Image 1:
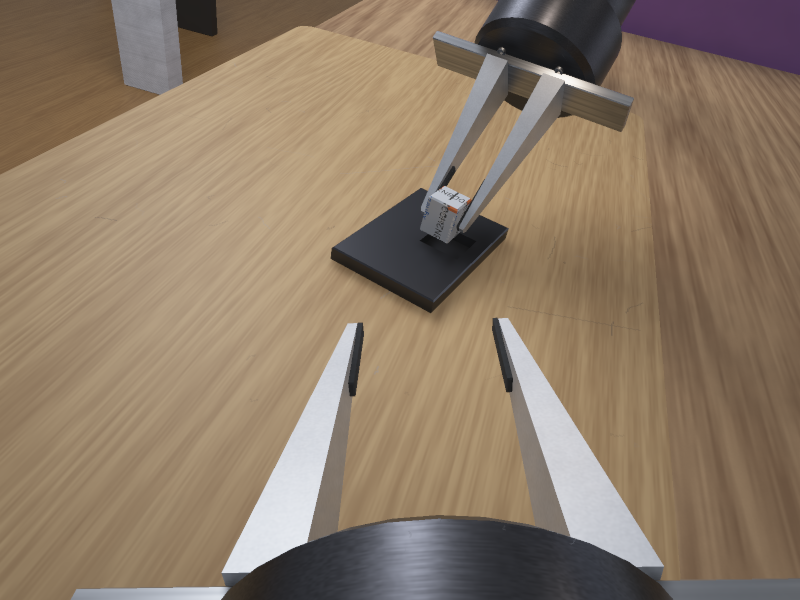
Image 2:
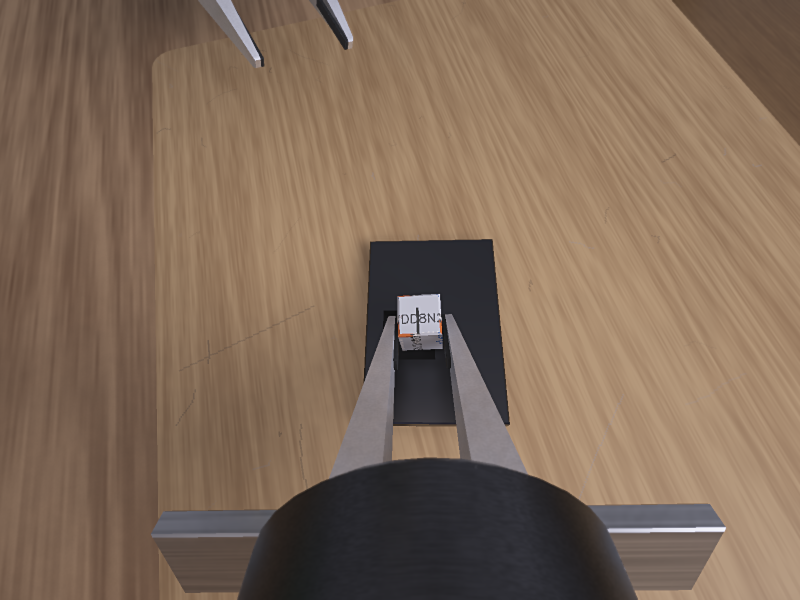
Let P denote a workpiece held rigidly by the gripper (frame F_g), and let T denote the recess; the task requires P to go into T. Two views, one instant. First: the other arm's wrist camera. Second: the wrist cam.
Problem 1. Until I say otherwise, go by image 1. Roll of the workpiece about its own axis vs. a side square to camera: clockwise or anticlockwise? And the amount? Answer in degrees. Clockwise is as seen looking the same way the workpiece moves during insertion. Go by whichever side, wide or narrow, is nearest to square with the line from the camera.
clockwise, 19 deg

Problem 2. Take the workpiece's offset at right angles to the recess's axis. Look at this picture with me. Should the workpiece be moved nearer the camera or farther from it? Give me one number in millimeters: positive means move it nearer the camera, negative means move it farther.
+2.0 mm

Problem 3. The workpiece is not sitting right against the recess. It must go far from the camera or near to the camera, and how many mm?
Near to the camera, by 2.0 mm.

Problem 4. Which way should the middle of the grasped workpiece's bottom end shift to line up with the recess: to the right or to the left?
right

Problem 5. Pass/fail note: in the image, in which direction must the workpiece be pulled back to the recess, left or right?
Right
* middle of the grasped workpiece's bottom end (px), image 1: [440, 231]
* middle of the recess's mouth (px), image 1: [448, 241]
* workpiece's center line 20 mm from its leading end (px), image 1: [450, 199]
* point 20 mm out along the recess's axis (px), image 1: [456, 209]
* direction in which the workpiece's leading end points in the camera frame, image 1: [-0.21, 0.74, 0.64]
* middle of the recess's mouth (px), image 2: [408, 334]
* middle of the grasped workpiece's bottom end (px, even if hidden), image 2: [421, 331]
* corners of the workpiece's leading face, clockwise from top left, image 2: [403, 315], [438, 313], [440, 347], [404, 349]
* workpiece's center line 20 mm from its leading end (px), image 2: [419, 315]
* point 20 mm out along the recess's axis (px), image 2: [407, 318]
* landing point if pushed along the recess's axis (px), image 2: [421, 333]
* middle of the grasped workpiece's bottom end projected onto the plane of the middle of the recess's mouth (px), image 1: [439, 236]
